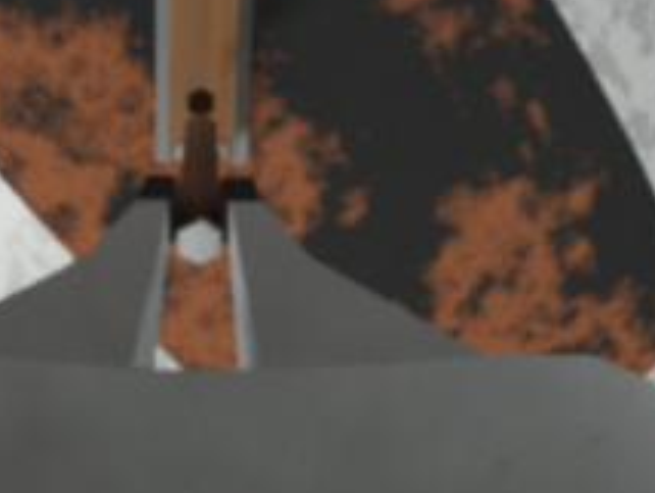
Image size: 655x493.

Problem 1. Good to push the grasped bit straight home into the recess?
Yes. It's lined up and straight, so push it straight in.
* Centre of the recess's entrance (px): (201, 102)
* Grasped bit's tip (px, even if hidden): (201, 129)
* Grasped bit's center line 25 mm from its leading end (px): (200, 158)

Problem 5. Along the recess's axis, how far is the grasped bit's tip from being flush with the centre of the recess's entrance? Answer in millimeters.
Can't tell exactly when looking along the axis: about 16 to 39 mm. A side view would help.
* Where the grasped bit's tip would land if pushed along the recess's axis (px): (201, 102)
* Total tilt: 0 degrees
